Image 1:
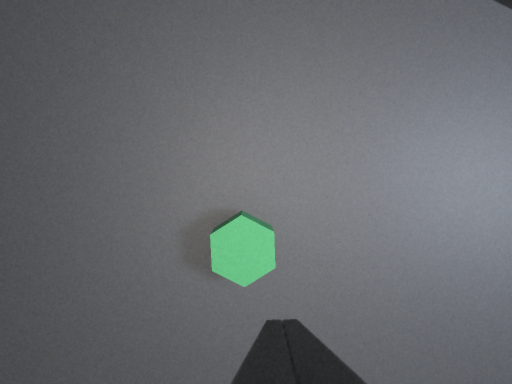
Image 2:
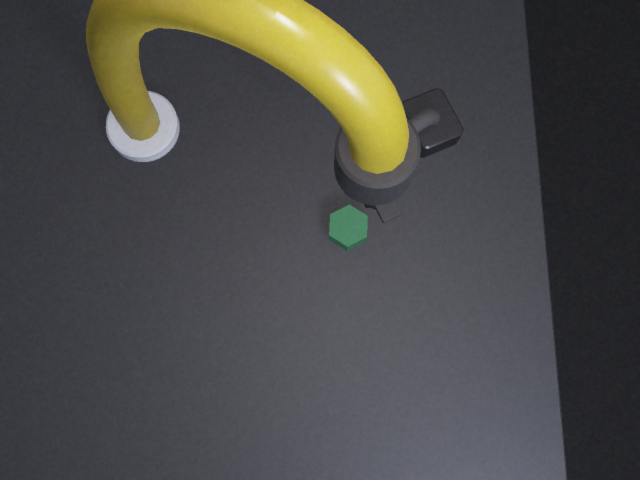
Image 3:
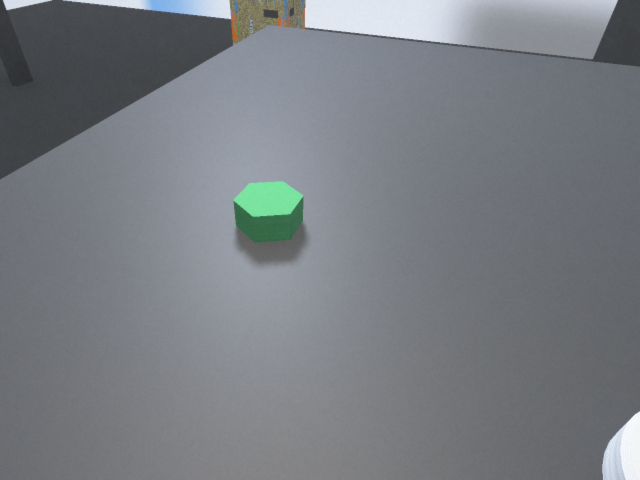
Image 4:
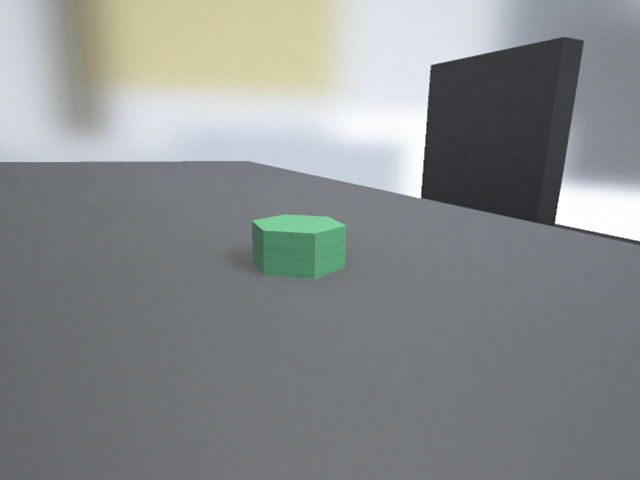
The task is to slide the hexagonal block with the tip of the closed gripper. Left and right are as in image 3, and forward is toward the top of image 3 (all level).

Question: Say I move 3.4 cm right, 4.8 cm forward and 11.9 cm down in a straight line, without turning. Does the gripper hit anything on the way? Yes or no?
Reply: No
